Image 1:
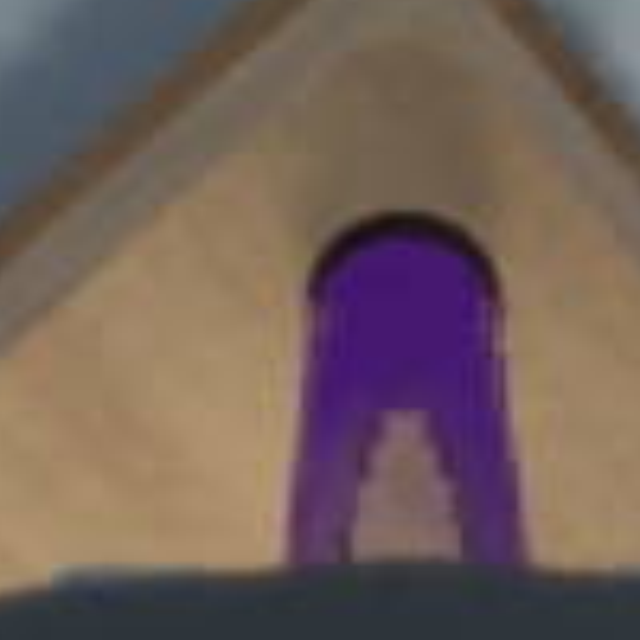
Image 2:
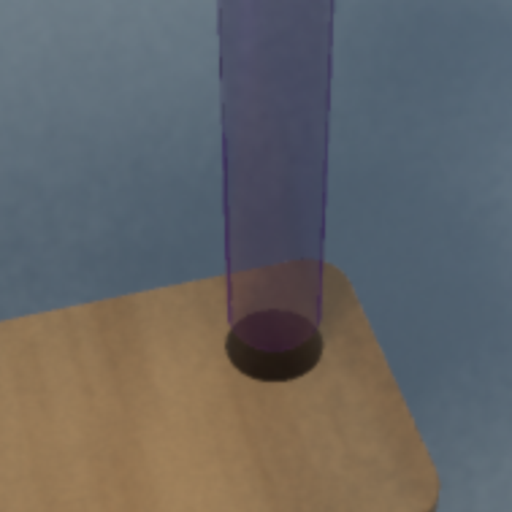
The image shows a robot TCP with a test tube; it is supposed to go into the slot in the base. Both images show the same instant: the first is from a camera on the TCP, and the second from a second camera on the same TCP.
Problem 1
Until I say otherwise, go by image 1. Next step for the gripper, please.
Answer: It's lined up and straight, so slide it straight in.
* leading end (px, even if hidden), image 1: (403, 330)
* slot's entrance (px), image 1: (403, 310)
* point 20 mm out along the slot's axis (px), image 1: (403, 390)
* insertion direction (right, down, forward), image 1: [0.00, -0.35, 0.94]
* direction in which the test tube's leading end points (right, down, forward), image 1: [0.00, -0.35, 0.94]
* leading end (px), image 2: (274, 319)
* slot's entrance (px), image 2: (274, 345)
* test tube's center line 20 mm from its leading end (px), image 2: (274, 200)
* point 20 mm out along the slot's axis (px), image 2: (274, 231)
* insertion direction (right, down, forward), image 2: [0.00, 0.66, 0.75]
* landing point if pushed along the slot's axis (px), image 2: (274, 345)
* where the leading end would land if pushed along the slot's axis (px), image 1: (403, 311)
